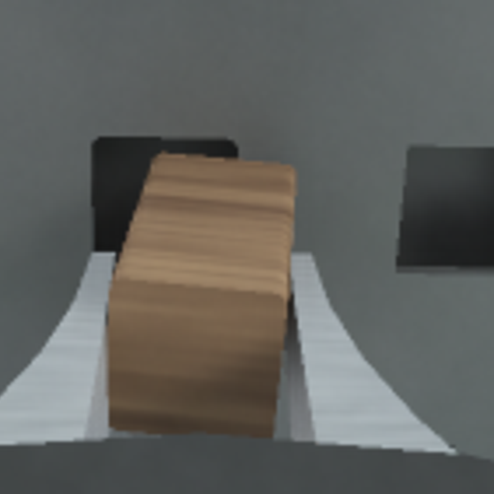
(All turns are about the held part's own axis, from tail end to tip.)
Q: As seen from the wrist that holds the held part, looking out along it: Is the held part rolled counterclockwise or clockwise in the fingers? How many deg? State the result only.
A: 3.2 degrees clockwise
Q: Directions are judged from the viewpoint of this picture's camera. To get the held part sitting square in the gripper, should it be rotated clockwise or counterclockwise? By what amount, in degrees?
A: 3.2 degrees counterclockwise
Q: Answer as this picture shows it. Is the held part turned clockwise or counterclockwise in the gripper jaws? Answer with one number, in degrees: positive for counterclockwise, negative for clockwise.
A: -3.2
